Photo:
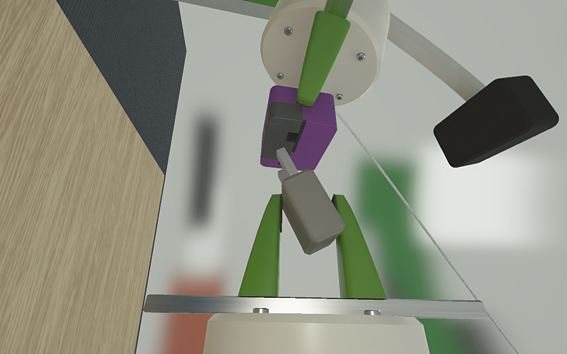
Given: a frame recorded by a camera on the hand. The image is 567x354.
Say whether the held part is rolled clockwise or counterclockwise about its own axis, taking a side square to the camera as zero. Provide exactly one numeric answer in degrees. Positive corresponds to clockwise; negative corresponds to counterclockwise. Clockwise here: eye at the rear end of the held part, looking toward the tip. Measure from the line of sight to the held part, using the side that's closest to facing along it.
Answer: +12

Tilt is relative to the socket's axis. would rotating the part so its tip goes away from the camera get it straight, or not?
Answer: yes

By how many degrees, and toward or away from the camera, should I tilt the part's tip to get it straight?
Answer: 4 degrees, away from the camera.

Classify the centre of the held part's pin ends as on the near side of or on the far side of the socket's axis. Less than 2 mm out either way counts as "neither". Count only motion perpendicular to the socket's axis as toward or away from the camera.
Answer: neither

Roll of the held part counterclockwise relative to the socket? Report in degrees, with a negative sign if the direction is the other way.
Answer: +12
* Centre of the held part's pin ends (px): [280, 162]
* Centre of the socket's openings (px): [287, 150]
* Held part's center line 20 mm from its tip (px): [298, 195]
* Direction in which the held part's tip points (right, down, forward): [-0.43, -0.82, 0.38]
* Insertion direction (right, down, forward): [0.02, -0.87, 0.49]
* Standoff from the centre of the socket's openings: 7.9 mm
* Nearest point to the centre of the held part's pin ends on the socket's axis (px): [287, 163]
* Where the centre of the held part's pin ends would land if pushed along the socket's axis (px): [280, 149]
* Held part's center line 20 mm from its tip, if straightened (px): [279, 198]
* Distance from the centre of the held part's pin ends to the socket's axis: 3.6 mm
